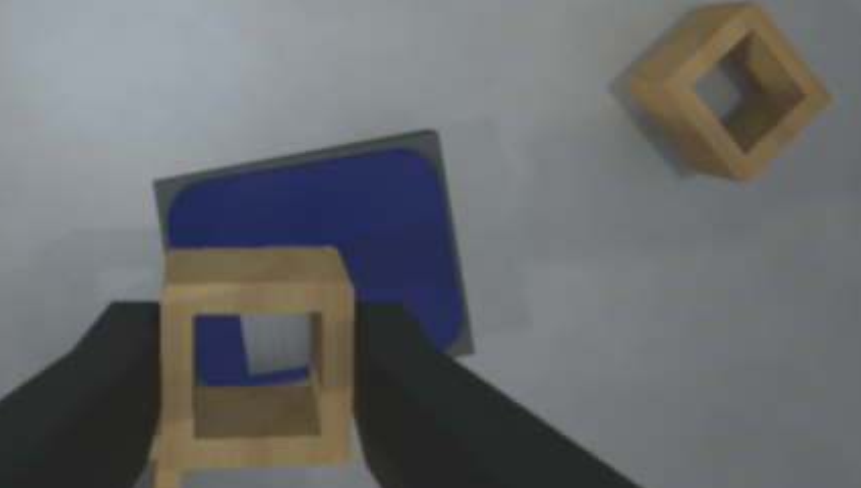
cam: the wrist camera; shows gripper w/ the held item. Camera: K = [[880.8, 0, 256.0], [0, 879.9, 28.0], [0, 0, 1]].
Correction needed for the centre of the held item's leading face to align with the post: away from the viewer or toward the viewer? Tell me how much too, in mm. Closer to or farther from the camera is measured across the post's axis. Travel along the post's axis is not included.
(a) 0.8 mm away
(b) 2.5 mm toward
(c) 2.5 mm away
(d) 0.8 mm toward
c
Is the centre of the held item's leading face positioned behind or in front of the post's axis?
In front
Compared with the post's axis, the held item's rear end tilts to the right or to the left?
Right
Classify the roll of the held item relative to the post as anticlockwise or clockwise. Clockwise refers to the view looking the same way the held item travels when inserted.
Clockwise
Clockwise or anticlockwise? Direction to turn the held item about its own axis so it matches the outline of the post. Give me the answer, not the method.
Anticlockwise
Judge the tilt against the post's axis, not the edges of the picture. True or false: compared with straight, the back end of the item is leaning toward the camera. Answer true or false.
false
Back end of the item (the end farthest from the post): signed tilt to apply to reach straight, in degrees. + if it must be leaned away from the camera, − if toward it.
-5.3°
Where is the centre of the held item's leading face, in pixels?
(252, 330)
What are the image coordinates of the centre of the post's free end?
(278, 335)
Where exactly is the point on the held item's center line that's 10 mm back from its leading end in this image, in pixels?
(255, 357)
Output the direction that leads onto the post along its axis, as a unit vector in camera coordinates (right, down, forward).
[0.00, 0.00, 1.00]
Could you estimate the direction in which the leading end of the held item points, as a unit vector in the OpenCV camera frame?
[-0.06, -0.09, 0.99]
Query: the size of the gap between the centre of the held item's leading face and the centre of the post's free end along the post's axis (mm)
4.3
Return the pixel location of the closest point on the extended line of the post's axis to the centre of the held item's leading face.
(279, 344)
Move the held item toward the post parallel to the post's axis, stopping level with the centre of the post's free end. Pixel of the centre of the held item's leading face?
(252, 322)
